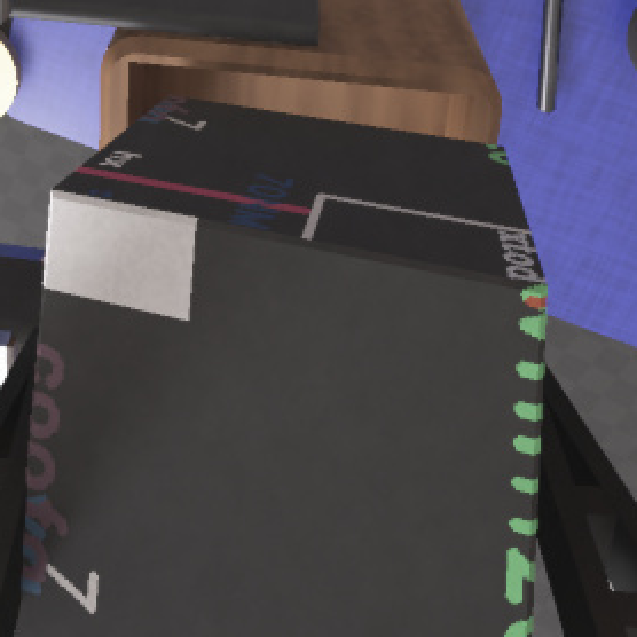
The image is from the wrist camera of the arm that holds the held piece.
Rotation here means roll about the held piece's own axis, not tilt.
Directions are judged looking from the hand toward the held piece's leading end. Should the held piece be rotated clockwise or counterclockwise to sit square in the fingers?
counterclockwise
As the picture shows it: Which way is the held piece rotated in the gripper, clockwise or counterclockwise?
clockwise
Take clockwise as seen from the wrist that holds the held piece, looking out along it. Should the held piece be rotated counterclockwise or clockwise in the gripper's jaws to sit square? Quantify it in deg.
counterclockwise, 4°
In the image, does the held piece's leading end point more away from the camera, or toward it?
away
